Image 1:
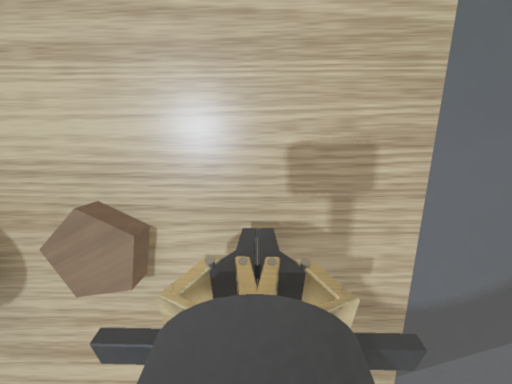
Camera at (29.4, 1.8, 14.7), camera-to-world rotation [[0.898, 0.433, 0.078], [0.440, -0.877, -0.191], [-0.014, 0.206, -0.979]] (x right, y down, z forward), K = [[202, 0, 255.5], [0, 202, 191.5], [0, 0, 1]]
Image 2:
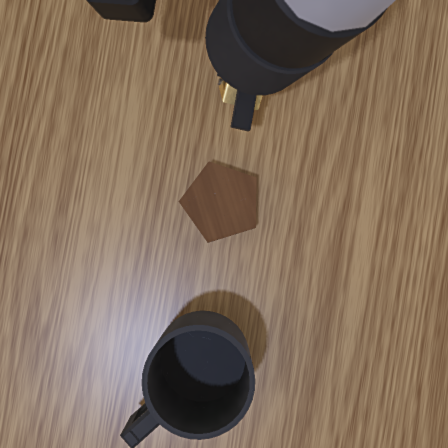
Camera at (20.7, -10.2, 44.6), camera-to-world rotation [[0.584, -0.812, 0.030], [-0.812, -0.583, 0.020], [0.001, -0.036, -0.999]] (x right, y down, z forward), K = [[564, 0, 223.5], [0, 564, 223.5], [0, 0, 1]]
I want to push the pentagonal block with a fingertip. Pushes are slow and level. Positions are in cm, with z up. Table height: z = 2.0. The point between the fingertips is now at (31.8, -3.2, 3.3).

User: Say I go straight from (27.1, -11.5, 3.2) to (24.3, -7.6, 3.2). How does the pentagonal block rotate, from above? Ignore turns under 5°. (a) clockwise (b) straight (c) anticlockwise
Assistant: c
